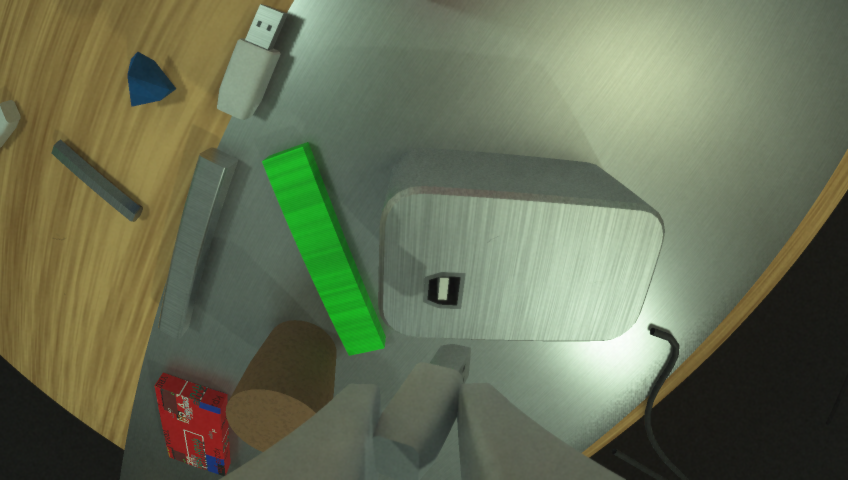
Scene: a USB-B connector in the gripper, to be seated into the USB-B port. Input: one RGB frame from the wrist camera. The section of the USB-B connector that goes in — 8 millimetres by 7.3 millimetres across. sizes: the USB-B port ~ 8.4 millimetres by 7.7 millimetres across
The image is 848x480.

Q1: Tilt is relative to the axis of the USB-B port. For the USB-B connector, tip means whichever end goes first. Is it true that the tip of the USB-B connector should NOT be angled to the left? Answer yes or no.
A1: no

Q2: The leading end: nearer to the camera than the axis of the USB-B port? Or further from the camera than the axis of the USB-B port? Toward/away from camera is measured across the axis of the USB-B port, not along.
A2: Further

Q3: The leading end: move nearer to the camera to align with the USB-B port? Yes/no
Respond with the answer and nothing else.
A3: Yes

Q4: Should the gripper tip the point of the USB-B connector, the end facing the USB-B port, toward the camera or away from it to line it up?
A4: Toward the camera

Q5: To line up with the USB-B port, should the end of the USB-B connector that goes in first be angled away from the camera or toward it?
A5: toward

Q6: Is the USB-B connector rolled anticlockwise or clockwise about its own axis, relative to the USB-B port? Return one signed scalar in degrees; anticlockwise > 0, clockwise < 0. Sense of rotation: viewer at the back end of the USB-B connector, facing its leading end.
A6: +4
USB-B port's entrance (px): (443, 290)
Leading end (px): (455, 357)
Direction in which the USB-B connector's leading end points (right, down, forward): [0.37, -0.31, 0.88]
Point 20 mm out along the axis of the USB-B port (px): (447, 339)
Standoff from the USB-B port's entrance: 14.7 mm
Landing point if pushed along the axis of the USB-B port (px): (451, 321)
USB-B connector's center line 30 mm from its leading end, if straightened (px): (464, 460)
